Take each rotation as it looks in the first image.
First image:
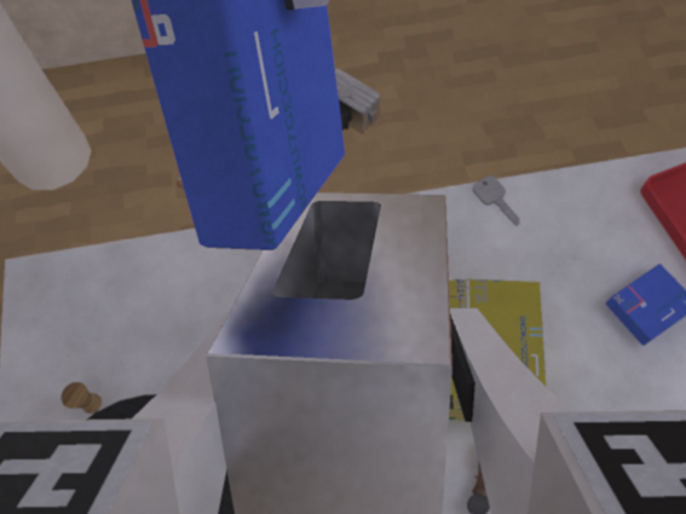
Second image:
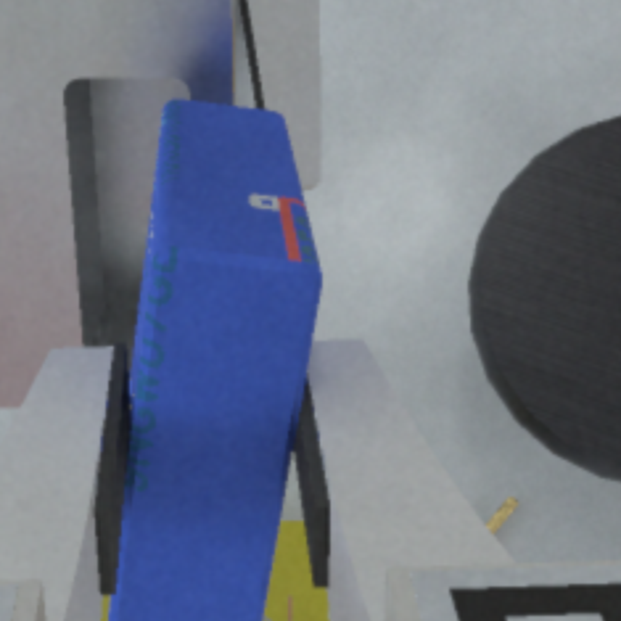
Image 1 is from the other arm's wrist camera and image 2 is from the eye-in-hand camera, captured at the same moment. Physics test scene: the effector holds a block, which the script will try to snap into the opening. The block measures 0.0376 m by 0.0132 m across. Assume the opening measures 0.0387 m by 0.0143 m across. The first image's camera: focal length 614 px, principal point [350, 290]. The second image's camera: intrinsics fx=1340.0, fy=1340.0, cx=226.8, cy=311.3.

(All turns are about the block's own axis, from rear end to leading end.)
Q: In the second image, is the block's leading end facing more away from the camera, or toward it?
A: Away
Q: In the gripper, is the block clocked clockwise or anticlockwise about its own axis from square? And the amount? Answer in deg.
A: 9° clockwise
